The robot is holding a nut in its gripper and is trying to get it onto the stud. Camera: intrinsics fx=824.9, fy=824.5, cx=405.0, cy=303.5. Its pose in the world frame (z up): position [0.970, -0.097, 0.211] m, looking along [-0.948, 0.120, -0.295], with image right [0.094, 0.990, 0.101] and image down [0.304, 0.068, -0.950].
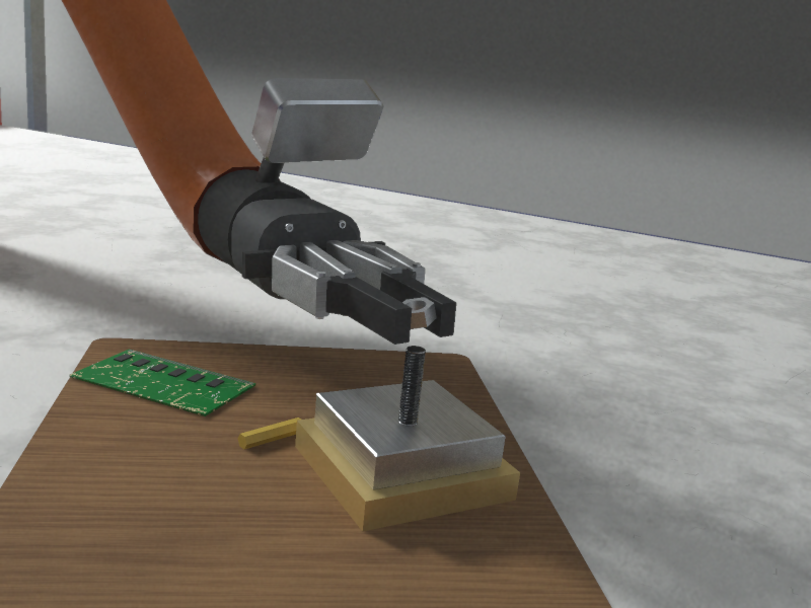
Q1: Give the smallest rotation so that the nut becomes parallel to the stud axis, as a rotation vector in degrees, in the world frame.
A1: [-16, -7, 0]
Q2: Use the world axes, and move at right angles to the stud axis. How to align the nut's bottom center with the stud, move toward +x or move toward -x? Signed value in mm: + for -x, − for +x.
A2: -3.7
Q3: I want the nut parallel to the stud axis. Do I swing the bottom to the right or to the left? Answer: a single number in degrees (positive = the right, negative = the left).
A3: -15
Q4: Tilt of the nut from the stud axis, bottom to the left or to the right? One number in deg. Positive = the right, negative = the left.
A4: 15
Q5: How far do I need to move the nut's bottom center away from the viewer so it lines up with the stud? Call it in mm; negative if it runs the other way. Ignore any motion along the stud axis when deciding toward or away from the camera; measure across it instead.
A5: -3.7
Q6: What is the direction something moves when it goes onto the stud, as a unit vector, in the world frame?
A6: [0.00, 0.00, -1.00]
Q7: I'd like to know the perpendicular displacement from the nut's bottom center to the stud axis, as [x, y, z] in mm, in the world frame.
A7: [3.7, 0.1, 0.0]
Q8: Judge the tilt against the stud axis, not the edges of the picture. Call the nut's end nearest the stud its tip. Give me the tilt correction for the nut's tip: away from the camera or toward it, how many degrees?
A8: Toward the camera, 9°
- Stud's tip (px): (416, 348)
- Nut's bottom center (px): (417, 321)
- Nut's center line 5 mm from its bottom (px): (416, 312)
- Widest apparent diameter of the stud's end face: 20 px
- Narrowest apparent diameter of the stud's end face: 7 px
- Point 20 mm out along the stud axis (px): (420, 309)
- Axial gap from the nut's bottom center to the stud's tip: 13.0 mm
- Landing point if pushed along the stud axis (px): (414, 346)
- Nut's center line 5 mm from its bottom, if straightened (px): (418, 311)
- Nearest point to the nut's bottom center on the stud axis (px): (418, 323)
